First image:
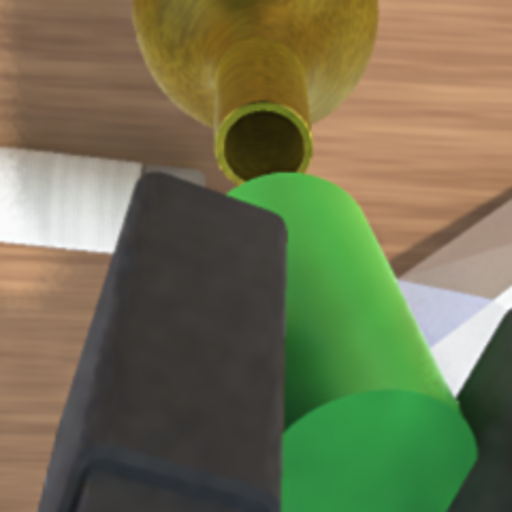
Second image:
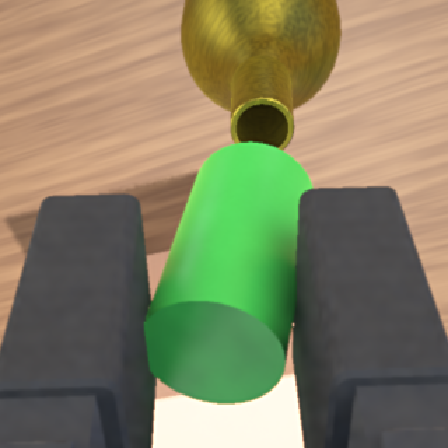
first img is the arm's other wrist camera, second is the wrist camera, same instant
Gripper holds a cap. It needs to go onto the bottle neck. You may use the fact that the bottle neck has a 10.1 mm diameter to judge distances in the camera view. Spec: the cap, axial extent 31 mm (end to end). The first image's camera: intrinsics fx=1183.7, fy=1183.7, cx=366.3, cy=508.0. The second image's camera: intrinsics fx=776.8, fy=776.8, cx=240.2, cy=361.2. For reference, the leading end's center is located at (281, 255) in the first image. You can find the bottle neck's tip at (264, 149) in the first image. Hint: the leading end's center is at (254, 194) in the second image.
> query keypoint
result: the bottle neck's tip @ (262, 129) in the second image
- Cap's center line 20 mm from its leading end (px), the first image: (332, 388)
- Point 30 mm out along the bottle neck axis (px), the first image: (273, 314)
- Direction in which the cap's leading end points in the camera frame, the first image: [-0.25, -0.67, 0.70]
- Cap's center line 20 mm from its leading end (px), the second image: (229, 289)
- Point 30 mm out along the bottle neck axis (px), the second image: (264, 240)
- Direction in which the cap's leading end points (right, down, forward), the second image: [0.17, -0.72, 0.67]
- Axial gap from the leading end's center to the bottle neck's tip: 19.5 mm
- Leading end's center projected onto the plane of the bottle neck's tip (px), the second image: (254, 127)
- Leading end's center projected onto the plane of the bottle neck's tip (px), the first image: (274, 155)

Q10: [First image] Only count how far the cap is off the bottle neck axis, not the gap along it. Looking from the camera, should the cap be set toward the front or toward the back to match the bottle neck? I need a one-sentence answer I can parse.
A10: It should be set toward the front.

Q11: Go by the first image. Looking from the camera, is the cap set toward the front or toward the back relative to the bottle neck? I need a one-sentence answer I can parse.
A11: It is set toward the back.
